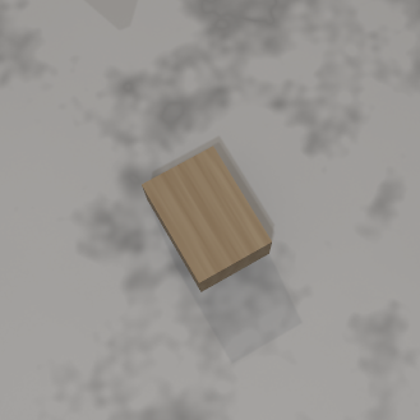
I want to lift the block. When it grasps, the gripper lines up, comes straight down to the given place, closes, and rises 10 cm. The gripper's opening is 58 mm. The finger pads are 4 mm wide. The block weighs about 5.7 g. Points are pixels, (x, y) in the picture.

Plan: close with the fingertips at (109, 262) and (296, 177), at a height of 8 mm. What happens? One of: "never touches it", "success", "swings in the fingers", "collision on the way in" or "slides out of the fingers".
success
